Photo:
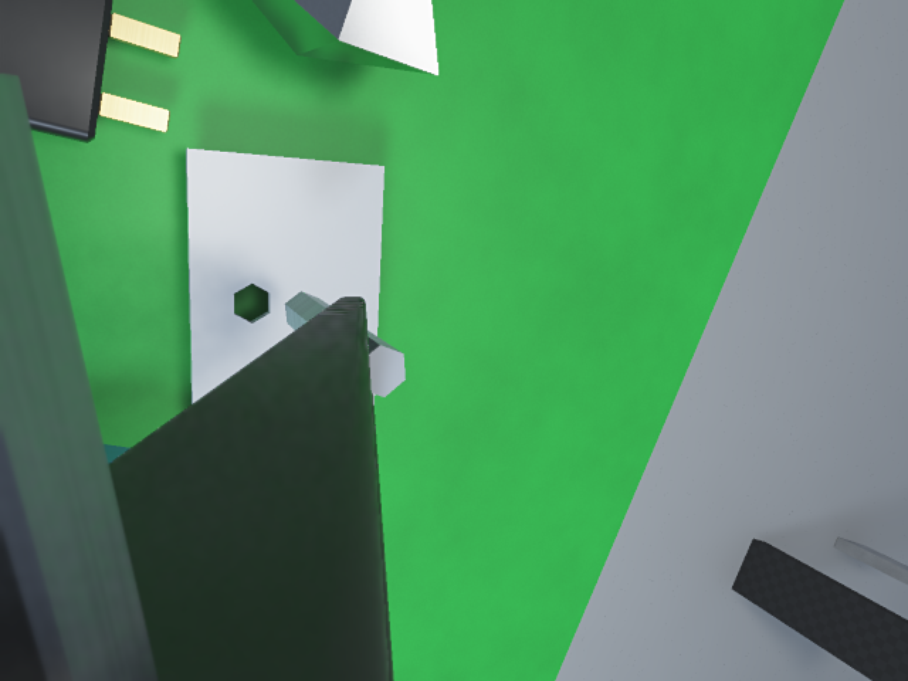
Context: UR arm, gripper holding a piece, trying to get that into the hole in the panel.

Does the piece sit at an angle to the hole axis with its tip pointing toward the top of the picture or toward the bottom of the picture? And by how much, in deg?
up, 1.8°
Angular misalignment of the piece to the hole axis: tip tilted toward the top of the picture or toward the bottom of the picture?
up
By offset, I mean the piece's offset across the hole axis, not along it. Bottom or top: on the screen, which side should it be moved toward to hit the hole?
bottom
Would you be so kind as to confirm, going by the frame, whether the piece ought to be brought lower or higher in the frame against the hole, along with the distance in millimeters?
Lower, 3.5 mm
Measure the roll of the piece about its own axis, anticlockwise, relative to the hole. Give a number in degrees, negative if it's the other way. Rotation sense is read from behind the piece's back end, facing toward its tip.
7.9
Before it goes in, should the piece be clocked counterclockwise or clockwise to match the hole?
clockwise
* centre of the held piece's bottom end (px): (303, 310)
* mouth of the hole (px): (252, 303)
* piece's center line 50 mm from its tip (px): (365, 358)
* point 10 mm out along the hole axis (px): (258, 309)
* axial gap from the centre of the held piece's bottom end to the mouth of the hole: 35.7 mm
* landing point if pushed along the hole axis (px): (273, 291)
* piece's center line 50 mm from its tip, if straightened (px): (365, 351)
